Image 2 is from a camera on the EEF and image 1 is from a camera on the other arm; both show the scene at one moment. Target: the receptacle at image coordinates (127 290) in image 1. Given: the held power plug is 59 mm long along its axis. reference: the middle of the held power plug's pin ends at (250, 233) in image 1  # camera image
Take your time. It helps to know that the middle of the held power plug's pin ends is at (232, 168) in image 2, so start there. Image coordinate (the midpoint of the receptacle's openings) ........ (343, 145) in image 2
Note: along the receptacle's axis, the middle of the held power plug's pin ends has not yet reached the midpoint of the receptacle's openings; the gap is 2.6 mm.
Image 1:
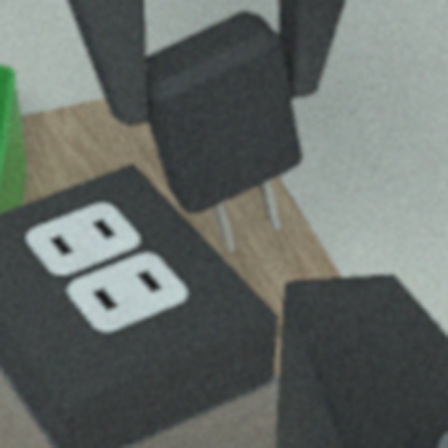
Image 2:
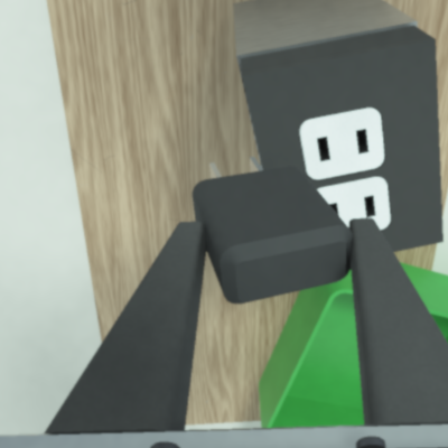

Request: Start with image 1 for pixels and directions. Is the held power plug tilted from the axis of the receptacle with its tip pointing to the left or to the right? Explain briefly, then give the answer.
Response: Tip at (250, 233)
50 mm back along its center line: (211, 78)
If it were straight, that would be at (258, 64)
The difference has a component of 47.4 px to the left
At about 4.43 px/mm, that's 47.4 / 4.43 = 10.7 mm
Its rear end leans asin(10.7 / 50) = 12° that way, so its tip points to the right
Answer: right
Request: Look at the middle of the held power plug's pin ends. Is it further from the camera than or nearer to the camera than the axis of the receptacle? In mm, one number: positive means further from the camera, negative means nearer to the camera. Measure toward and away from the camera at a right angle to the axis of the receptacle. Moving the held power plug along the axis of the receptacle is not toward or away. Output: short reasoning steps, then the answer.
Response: Image 1: tip at (250, 233), receptacle at (127, 290)
Image 2: tip at (232, 168), receptacle at (343, 145)
Let g be the gap along the axis, d the offset away from image 1's camera, and s the offset to the right in image 1
s ≈ 31.2 mm
In image 1 it looks 12.6 mm out along the axis: 0.74 g + 0.68 d - 0.05 s = 12.6
In image 2 it looks -34.3 mm across the axis (right is positive): -0.74 d - 0.68 s = -34.3
Solving: g = 2.9 mm, d = 17.7 mm
Answer: 17.7
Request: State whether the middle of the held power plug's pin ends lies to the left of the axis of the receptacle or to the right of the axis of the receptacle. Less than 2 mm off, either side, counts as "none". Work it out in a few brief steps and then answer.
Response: Tip at (250, 233), receptacle at (127, 290)
Gap along the axis ≈ 2.6 mm
Pushed straight in, it lands at (250, 241)
Its miss has a component of 122.9 px to the right
Scale that way ≈ 3.94 px/mm
Offset = 122.9 / 3.94 = 31.2 mm
Answer: right
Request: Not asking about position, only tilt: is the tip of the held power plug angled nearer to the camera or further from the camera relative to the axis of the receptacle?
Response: further
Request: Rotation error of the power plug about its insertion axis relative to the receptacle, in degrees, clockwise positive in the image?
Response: +8
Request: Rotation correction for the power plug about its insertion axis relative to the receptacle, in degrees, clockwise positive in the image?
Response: -8
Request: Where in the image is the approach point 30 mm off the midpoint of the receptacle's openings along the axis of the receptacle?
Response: (122, 195)
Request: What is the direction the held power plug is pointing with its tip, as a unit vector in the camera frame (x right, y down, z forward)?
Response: [0.28, 0.61, 0.74]
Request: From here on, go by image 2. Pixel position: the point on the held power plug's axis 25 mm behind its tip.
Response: (253, 204)
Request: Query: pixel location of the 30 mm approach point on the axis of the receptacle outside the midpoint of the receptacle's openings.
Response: (362, 185)
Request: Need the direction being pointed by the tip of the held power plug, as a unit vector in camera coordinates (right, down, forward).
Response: [-0.35, -0.49, 0.80]
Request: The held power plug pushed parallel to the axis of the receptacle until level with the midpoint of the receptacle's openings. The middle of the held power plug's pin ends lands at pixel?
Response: (232, 165)
